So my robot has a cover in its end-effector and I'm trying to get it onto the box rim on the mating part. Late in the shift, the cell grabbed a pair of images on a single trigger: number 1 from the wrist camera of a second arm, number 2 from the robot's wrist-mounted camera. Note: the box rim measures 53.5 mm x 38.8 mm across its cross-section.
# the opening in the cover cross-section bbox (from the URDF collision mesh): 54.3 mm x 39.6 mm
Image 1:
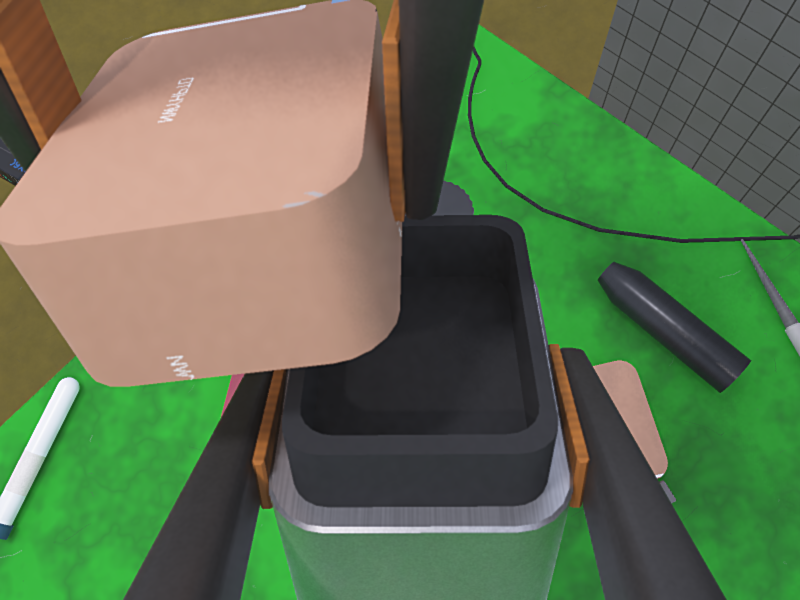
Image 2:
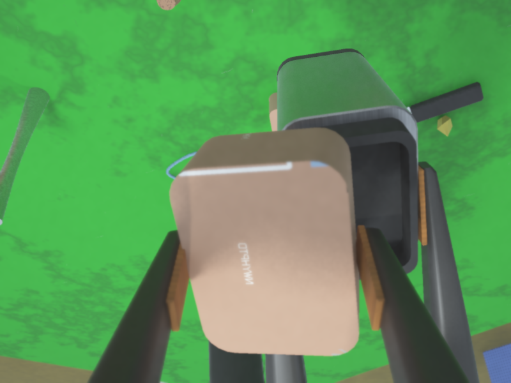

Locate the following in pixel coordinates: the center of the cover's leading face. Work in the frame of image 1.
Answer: (263, 237)
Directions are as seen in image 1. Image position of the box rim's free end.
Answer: (418, 315)
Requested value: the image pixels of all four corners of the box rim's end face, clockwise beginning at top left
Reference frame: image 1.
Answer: (313, 217), (521, 214), (564, 453), (276, 455)
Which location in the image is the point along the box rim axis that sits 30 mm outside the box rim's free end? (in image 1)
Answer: (416, 154)
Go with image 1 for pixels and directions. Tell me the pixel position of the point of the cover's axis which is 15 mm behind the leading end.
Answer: (232, 154)
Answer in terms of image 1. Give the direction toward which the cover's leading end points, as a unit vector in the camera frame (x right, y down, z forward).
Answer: [0.18, 0.73, 0.66]
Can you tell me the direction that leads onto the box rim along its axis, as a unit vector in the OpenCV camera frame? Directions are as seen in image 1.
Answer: [0.03, 0.73, 0.68]
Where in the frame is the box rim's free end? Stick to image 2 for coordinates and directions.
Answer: (356, 213)
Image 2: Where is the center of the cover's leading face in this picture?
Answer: (280, 223)
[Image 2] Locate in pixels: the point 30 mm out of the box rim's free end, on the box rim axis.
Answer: (373, 267)
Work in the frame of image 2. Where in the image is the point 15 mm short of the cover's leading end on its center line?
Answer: (272, 250)
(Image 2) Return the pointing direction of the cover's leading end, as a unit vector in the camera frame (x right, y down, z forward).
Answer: [0.20, -0.44, 0.88]
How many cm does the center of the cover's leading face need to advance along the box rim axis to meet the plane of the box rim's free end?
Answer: 1.14 cm
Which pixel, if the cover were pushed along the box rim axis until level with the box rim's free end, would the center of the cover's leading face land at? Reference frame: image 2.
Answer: (280, 205)
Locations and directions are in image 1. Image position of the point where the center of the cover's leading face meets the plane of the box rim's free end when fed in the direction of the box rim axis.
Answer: (274, 290)
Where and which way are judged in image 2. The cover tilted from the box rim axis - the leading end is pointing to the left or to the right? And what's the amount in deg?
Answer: 8.8° right
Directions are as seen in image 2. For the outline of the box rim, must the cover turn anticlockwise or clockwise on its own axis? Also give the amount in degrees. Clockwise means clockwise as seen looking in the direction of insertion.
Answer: 0.3° anticlockwise
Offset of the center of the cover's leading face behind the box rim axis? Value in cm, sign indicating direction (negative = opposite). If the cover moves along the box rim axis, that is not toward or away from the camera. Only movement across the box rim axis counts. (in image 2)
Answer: -0.73
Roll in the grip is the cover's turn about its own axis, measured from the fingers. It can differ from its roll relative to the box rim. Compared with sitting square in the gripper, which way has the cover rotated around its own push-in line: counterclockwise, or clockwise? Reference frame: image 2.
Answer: It has rotated counterclockwise, by 7.1 degrees.
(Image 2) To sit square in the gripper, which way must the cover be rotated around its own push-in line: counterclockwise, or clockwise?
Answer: It must be rotated clockwise, by 7.1 degrees.
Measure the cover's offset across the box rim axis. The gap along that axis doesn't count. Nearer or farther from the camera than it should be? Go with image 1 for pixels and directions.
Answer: farther
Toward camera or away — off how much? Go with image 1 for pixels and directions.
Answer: 9.6 mm away from the camera.
